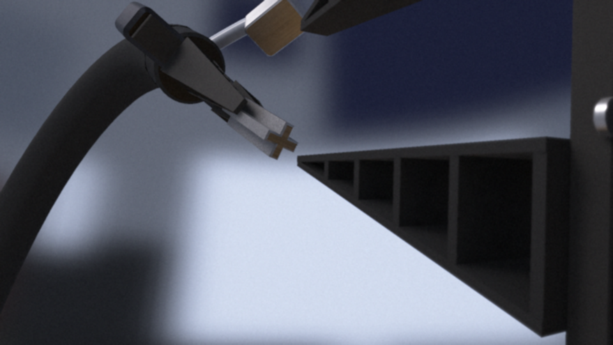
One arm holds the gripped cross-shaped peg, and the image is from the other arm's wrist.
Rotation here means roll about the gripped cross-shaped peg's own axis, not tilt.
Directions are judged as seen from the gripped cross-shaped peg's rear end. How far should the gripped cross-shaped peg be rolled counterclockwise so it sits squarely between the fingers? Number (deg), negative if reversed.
14.2
